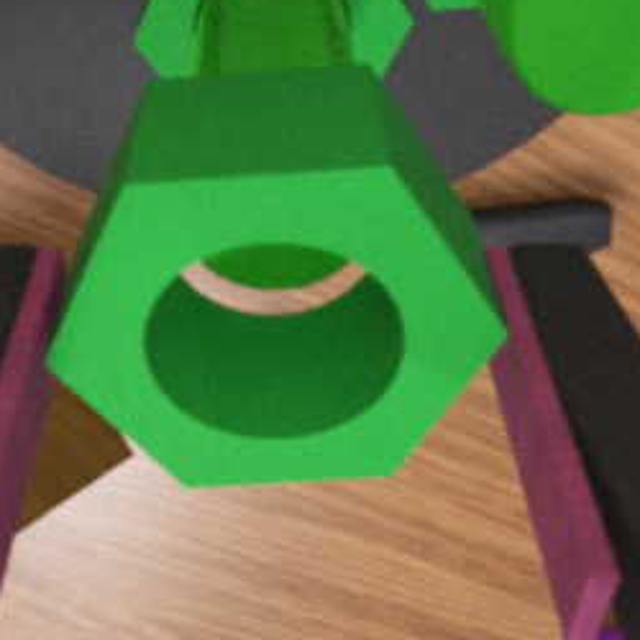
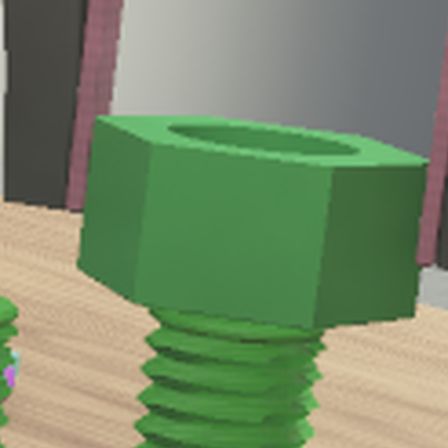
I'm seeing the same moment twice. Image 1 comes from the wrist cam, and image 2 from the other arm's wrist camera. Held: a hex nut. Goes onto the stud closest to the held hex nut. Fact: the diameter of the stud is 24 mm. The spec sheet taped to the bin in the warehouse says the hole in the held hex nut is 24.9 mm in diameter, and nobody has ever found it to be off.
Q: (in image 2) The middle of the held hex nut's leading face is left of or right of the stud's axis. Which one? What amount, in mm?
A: Right, 0.3 mm
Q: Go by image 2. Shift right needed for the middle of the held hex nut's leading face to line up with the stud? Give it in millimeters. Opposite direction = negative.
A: -0.3
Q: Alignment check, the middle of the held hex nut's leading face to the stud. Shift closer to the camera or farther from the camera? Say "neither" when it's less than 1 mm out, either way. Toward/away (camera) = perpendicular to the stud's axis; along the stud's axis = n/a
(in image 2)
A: neither
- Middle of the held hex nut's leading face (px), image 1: x=273, y=228
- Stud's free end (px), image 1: x=275, y=215
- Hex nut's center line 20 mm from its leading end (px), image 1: x=274, y=346
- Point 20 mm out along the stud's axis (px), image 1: x=277, y=329
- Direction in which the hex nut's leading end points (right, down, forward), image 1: [-0.01, -0.61, 0.79]
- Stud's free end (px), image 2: x=238, y=311
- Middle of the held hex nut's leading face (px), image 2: x=243, y=294
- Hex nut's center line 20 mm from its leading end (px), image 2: x=262, y=142
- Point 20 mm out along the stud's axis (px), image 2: x=258, y=160
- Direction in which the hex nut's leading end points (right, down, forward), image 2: [-0.11, 0.98, 0.17]
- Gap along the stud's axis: 2.3 mm
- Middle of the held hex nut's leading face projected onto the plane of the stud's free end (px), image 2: x=241, y=311
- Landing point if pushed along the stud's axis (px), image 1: x=272, y=217
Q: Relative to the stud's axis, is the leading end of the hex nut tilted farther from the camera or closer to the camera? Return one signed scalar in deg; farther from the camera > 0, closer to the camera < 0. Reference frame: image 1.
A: 0.1
